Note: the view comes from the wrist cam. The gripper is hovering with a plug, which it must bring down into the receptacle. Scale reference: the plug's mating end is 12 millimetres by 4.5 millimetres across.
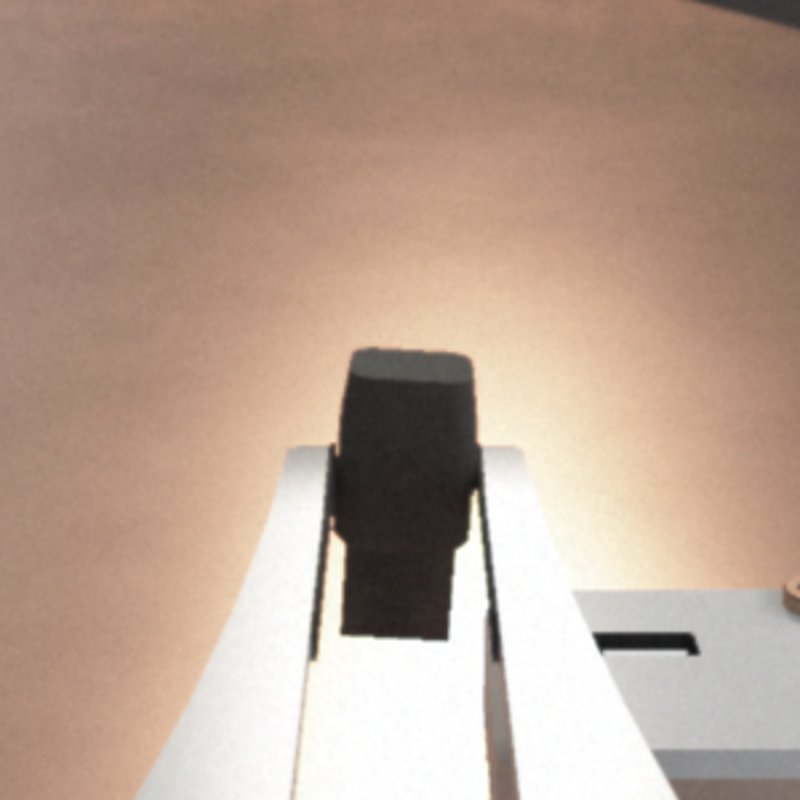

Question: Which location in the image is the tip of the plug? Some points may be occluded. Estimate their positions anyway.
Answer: (394, 630)
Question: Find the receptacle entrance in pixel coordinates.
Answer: (644, 643)
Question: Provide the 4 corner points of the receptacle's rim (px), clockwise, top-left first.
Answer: (589, 632), (693, 632), (701, 655), (593, 655)
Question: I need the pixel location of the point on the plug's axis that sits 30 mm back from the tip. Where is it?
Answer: (411, 371)
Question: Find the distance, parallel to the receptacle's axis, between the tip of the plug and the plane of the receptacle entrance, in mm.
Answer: 7.7 mm
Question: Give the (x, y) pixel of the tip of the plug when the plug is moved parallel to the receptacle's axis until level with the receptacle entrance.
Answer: (394, 693)
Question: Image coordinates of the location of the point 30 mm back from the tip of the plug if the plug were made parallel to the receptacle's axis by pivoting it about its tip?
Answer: (394, 371)
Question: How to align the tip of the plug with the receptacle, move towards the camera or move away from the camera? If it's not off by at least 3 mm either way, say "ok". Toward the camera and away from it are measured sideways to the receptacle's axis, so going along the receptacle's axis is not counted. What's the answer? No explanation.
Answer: Away
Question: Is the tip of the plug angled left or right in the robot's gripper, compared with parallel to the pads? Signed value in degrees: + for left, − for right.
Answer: 4
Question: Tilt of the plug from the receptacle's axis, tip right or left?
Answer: Left
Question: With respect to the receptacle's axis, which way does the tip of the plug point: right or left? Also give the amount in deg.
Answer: Left, 4°
